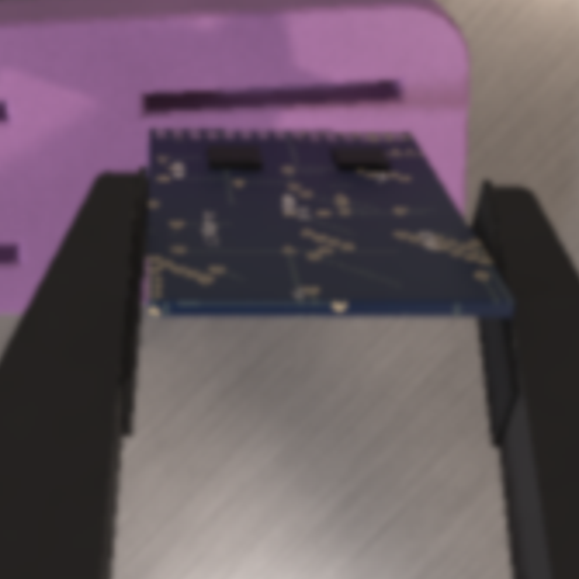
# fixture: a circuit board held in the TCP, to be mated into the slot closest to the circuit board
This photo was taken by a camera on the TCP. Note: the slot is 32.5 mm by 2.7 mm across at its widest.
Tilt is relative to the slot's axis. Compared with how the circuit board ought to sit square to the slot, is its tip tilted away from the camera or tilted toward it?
Away from the camera
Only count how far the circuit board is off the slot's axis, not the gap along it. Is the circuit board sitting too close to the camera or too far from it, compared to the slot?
Too far
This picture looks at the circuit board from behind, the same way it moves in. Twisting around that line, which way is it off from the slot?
Clockwise.
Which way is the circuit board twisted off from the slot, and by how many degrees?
Clockwise, 4°
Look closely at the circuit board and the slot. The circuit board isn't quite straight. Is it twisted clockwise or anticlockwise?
clockwise
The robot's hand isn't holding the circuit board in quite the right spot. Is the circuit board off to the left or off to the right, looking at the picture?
It's off to the left.
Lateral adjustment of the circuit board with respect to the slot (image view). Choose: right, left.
Right
